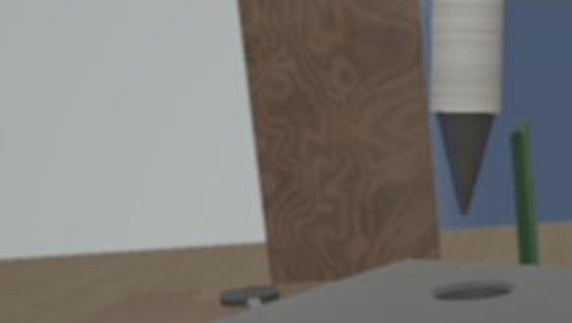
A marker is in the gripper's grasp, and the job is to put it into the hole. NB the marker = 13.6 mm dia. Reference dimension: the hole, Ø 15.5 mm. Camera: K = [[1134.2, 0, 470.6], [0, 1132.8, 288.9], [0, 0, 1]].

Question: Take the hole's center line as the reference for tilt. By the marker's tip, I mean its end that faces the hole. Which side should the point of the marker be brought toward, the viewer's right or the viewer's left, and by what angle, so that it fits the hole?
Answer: The viewer's right, 6°
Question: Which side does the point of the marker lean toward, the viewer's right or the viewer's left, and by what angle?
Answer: The viewer's left, 6°
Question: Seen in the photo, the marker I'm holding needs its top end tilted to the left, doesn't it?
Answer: Yes
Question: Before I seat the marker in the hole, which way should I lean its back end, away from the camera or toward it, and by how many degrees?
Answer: Toward the camera, by 3 degrees.
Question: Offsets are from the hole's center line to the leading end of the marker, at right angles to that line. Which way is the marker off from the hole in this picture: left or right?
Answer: left
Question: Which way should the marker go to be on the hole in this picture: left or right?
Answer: right
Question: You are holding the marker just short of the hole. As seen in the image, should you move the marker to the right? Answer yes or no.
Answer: Yes
